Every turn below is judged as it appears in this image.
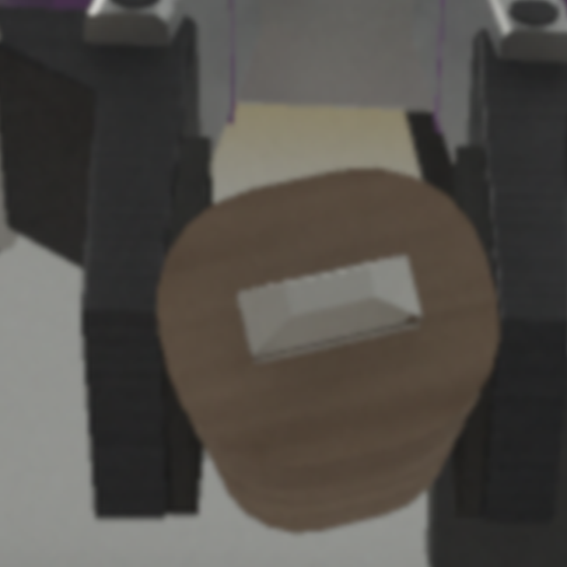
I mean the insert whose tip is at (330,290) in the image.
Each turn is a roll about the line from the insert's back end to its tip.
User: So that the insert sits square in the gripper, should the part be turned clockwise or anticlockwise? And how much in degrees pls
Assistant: 14.4 degrees clockwise
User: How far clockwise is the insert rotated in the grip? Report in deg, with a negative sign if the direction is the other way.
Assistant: -14.4
